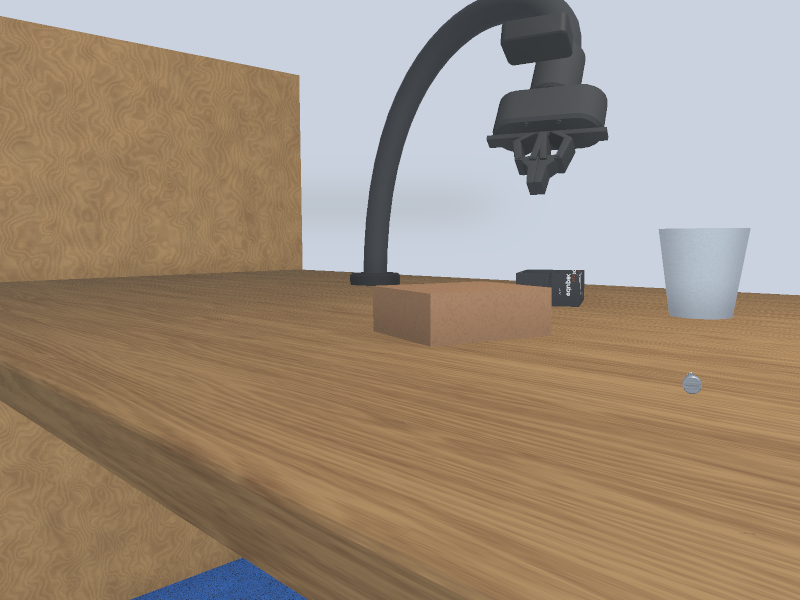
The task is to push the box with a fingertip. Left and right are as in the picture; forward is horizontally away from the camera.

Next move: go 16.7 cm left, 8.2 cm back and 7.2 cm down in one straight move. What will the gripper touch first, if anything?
Nothing
